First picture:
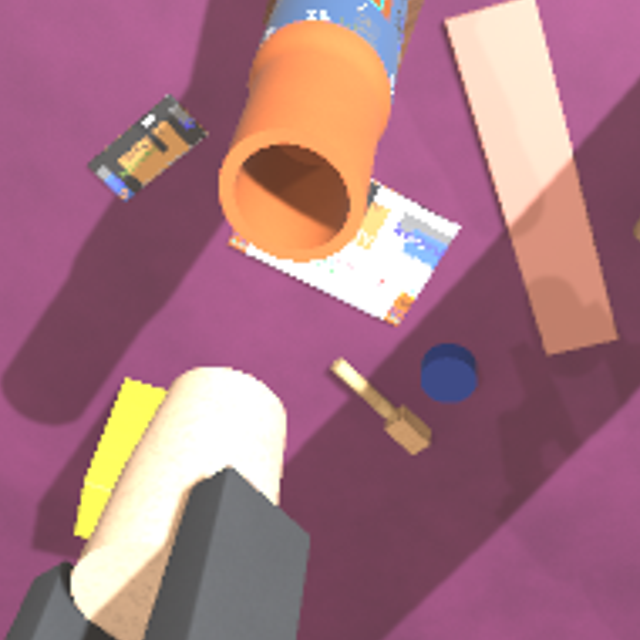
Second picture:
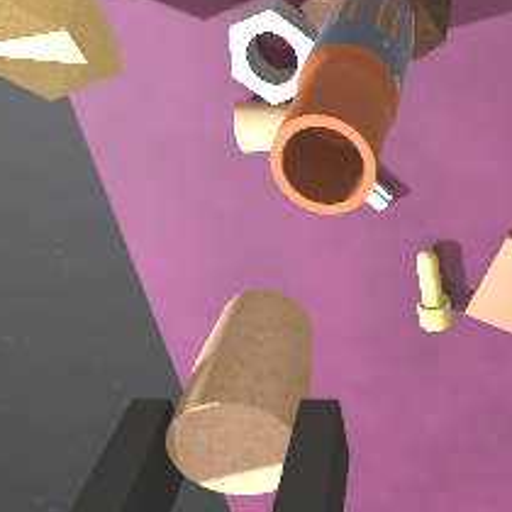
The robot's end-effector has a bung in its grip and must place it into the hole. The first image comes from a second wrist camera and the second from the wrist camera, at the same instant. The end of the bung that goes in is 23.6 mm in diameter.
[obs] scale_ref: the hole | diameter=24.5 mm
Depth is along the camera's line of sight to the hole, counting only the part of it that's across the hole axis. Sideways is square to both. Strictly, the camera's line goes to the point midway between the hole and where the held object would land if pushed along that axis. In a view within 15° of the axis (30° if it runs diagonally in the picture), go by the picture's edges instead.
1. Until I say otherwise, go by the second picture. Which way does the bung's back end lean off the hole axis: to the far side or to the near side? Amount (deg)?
2 degrees to the near side

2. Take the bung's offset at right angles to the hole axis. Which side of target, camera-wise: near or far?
Far.

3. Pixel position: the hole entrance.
[323, 166]

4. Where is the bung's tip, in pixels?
[267, 325]

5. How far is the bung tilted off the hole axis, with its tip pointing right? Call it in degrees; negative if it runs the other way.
-3

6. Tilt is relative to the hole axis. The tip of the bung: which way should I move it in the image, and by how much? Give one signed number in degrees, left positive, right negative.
-3°

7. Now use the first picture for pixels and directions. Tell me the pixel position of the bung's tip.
[226, 414]

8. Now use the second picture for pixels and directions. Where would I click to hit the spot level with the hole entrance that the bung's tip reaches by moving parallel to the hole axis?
[321, 172]

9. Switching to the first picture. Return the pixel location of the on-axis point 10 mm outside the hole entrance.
[285, 222]

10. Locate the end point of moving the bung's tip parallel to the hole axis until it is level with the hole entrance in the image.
[289, 190]

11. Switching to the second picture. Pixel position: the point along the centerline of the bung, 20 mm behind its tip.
[252, 383]

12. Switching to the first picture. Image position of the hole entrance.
[292, 198]

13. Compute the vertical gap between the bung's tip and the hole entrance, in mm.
76
